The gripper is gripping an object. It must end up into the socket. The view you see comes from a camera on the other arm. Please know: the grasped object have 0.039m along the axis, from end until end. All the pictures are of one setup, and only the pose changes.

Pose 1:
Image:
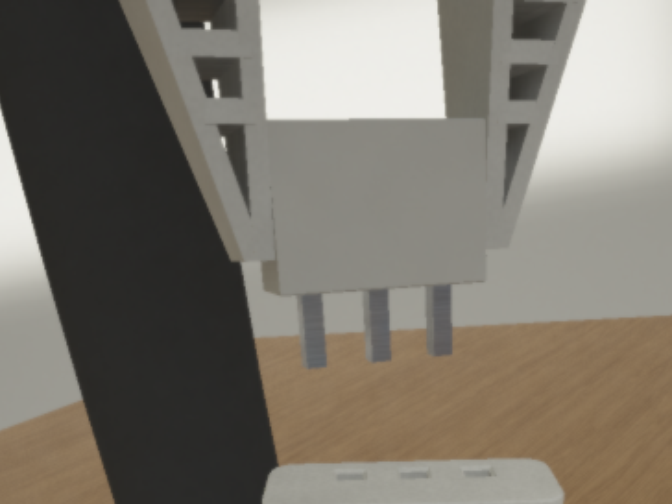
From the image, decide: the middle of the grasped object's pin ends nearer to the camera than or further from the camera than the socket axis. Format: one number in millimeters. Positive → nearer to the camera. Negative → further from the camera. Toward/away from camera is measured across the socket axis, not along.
-3.4

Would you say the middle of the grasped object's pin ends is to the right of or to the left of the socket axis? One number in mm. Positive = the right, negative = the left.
-6.2

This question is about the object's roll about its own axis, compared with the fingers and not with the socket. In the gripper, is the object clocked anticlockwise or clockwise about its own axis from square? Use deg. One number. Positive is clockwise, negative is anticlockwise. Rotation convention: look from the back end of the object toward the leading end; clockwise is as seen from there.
0

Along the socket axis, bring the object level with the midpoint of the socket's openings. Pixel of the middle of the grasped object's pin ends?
(381, 467)

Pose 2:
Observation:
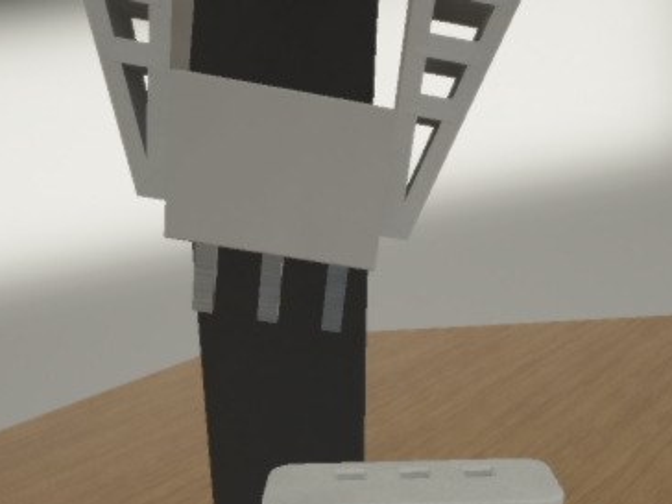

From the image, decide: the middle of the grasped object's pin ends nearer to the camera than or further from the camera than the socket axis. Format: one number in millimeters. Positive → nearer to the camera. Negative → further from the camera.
-15.6

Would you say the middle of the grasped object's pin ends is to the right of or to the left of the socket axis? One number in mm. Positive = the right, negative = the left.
-26.2

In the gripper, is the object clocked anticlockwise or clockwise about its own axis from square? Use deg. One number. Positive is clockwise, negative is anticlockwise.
0

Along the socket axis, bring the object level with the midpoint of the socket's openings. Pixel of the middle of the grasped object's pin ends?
(277, 451)

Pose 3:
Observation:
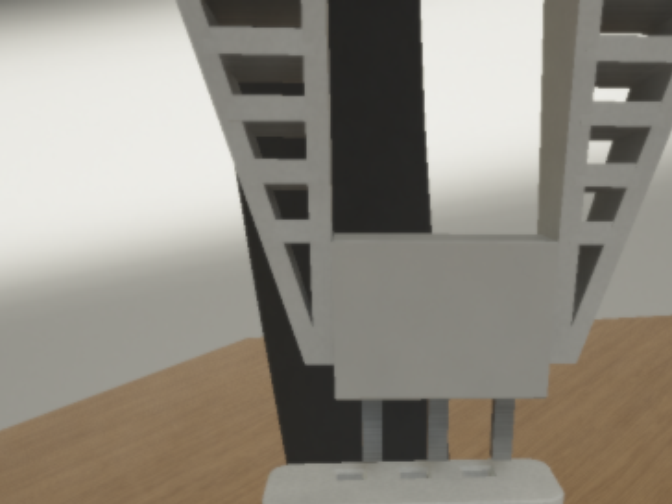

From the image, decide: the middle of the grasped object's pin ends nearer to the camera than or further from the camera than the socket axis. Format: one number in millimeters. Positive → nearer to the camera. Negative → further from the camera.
-0.4

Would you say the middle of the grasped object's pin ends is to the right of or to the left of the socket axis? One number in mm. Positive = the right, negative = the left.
4.3

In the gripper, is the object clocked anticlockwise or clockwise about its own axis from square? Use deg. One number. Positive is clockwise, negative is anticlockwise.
0

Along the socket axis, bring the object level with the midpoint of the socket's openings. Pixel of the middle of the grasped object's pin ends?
(436, 472)

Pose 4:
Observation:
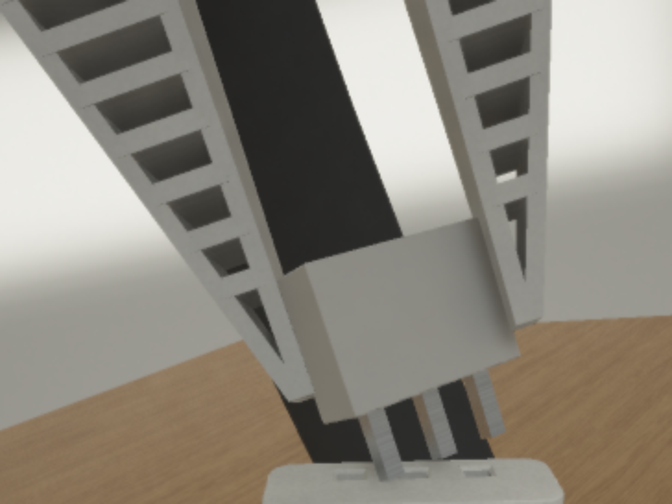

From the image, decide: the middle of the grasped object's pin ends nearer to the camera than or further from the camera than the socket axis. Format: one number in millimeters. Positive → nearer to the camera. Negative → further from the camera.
-1.5

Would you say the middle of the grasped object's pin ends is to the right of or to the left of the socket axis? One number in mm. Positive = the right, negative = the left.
5.8

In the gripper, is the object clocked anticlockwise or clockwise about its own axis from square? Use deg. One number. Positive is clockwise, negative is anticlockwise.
-31

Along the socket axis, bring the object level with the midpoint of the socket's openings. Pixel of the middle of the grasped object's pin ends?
(444, 470)
